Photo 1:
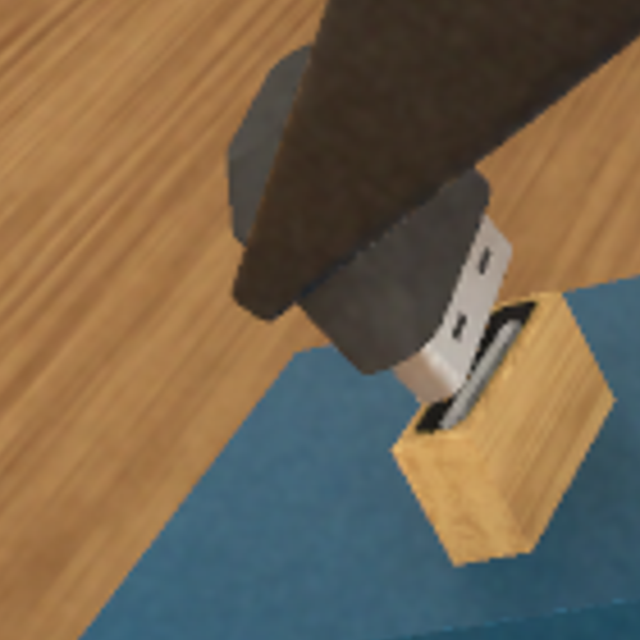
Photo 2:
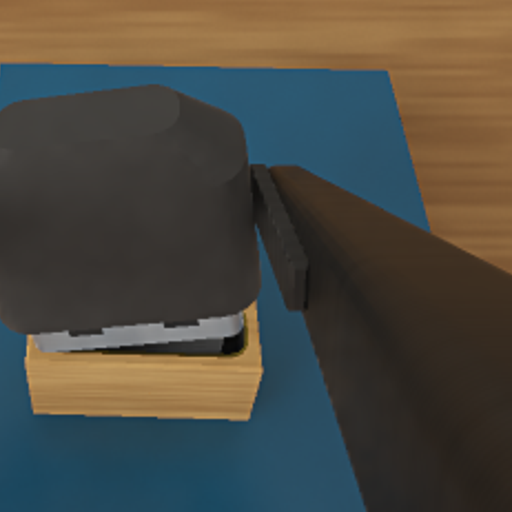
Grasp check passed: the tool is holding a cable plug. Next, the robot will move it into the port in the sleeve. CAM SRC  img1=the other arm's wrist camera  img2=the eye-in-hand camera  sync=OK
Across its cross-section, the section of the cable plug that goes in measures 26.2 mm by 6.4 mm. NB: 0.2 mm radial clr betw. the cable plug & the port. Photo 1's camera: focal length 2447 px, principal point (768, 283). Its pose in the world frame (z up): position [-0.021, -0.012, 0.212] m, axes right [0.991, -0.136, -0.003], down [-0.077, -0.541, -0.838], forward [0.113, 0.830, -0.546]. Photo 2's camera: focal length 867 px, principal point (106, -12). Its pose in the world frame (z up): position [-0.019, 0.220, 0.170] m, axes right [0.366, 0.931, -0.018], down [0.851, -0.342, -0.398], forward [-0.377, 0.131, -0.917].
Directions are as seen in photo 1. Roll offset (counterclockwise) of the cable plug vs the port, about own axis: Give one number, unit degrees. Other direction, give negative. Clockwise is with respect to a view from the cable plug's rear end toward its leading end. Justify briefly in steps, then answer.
Across its leading end, its midline runs from (447, 333) to (491, 315)
Matched to the port, that would run from (448, 332) to (490, 315)
So it's rolled about 2° counterclockwise
So: 2
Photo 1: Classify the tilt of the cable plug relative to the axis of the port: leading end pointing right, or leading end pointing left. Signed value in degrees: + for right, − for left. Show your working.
Leading end at (469, 324)
30 mm back along its center line: (304, 137)
If it were straight, that would be at (353, 100)
The difference has a component of 60.1 px left
At about 9.22 px/mm, that's 60.1 / 9.22 = 6.5 mm
Its rear end leans asin(6.5 / 30) = 13° that way, so its leading end points right
So: 13
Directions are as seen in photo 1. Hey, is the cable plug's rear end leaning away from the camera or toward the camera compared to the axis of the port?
toward
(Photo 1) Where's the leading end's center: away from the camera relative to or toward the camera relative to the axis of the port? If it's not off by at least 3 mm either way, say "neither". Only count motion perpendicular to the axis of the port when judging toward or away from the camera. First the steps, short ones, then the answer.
Photo 1: leading end at (469, 324), port at (477, 365)
Photo 2: leading end at (137, 322), port at (143, 326)
Let g be the gap along the axis, d the offset away from photo 1's camera, and s the offset to the right in photo 1
s ≈ 1.4 mm
In photo 1 it looks 4.6 mm out along the axis: 0.92 g + 0.4 d = 4.6
In photo 2 it looks -0.8 mm across the axis (right is positive): 0.79 d + 0.61 s = -0.8
Solving: g = 5.9 mm, d = -2.1 mm
So: neither
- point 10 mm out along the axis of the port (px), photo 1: (440, 294)
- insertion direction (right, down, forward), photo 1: [0.37, 0.83, 0.42]
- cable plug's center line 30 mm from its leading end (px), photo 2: (94, 154)
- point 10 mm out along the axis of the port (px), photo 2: (145, 290)
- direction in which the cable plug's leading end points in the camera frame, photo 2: [0.17, 0.81, 0.57]
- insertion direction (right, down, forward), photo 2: [0.01, 0.72, 0.69]
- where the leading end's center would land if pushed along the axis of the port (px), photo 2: (136, 343)
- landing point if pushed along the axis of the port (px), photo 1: (491, 366)
